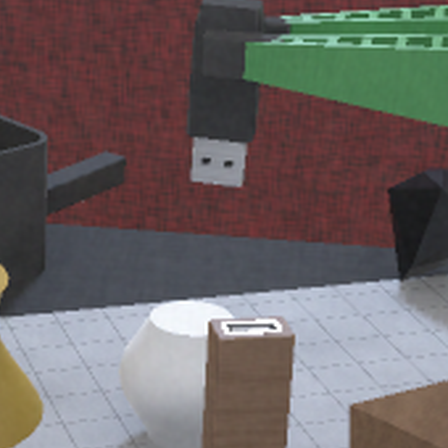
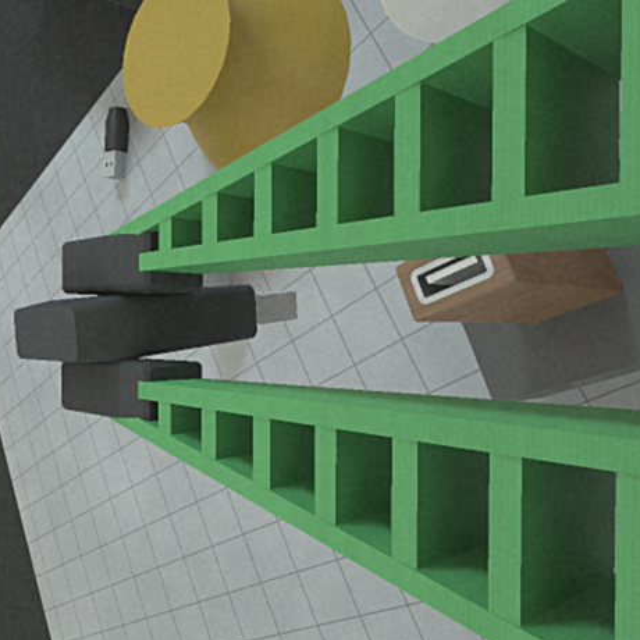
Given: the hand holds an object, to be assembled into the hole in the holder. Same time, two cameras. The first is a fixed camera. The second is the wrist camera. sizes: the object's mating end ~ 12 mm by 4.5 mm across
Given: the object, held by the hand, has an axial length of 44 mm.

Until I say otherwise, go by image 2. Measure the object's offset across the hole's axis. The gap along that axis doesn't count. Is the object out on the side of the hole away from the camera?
Yes
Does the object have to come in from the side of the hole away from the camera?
Yes
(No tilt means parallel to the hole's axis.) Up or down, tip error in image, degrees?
Up 5°
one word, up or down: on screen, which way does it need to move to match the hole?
up
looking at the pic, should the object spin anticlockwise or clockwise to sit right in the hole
anticlockwise
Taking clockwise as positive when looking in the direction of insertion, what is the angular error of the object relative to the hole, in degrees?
21°
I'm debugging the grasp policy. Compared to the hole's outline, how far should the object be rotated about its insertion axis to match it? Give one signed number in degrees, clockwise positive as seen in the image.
-21°
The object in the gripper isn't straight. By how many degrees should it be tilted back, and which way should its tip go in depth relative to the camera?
3°, tip toward the camera
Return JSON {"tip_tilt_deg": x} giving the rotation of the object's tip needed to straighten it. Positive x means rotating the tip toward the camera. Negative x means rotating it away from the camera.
{"tip_tilt_deg": 3}
